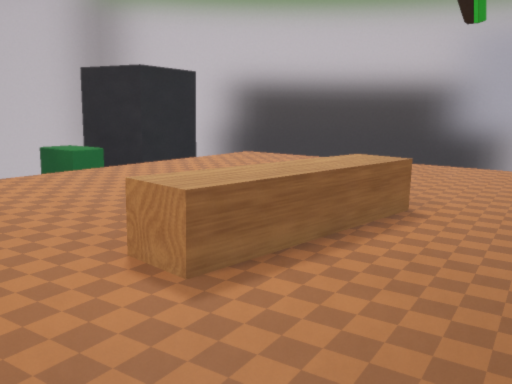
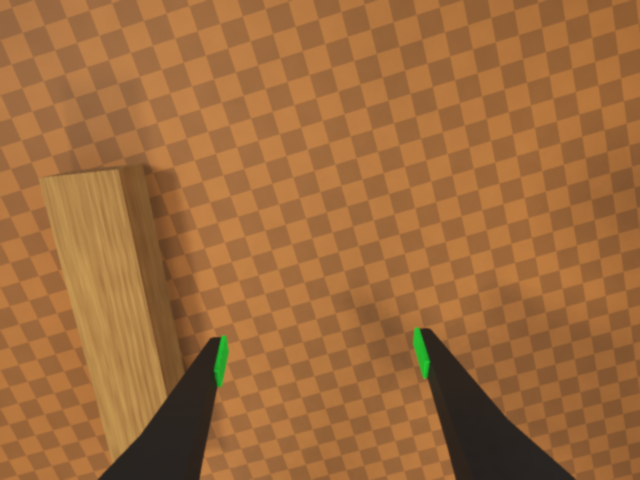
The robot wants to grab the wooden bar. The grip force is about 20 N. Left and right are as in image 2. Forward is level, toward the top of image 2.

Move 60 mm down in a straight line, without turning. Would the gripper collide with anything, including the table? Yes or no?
No
